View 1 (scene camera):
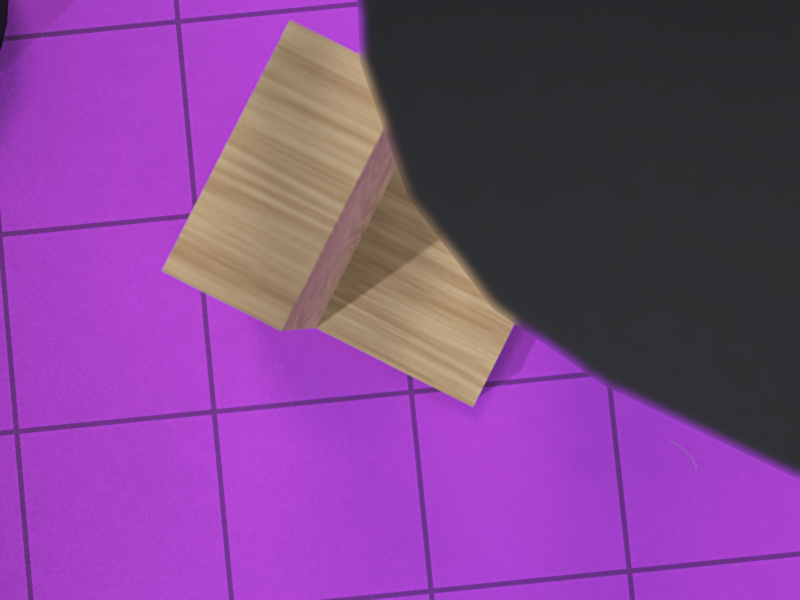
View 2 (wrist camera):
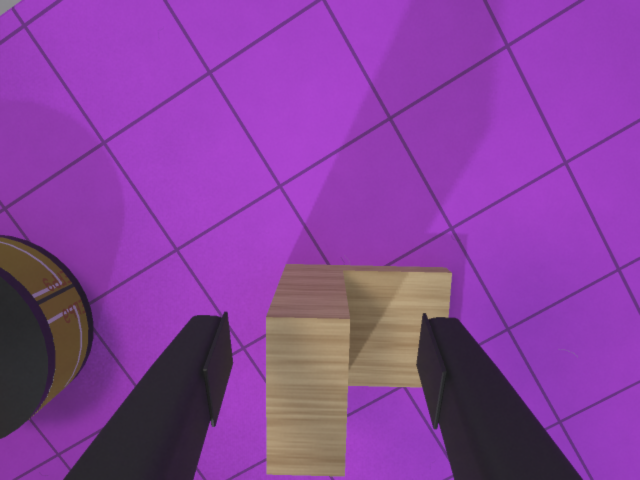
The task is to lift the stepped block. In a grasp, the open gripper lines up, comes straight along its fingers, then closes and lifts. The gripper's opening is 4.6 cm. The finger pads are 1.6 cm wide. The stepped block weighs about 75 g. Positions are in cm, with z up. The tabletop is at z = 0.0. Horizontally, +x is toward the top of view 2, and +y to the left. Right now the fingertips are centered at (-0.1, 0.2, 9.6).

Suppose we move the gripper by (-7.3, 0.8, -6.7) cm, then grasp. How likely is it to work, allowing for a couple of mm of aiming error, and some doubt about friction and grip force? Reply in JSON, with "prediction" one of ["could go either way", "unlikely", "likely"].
{"prediction": "unlikely"}

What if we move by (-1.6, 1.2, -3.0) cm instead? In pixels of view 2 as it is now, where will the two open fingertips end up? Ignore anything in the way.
(216, 345) and (360, 347)

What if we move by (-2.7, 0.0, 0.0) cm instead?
(234, 435) and (414, 437)

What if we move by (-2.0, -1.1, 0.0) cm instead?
(276, 411) and (459, 413)

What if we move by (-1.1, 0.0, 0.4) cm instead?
(228, 388) and (420, 390)
